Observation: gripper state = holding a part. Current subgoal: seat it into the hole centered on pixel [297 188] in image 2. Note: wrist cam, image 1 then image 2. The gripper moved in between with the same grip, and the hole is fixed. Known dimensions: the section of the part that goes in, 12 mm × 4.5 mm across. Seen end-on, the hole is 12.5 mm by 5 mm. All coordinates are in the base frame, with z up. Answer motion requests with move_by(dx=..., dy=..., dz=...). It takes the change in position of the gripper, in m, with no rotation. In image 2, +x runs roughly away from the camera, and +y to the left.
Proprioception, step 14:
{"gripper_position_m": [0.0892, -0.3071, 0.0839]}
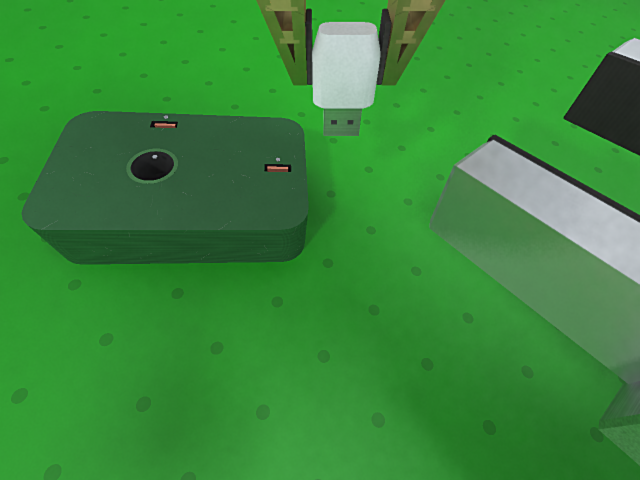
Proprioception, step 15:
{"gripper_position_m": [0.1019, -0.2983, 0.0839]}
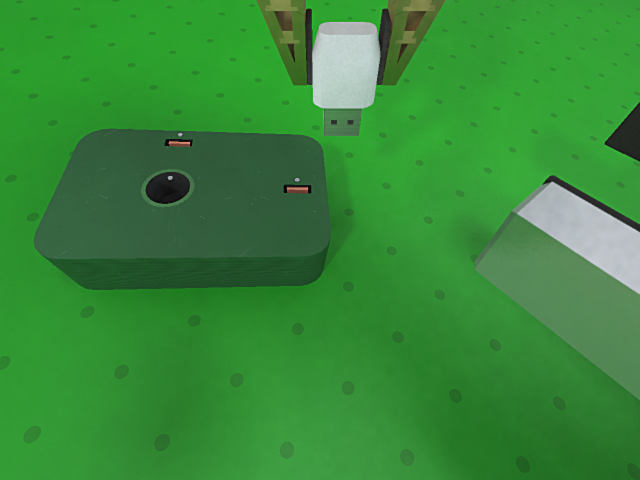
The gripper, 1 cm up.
move_by(dx=0.0000, dy=0.0000, dz=0.0100)
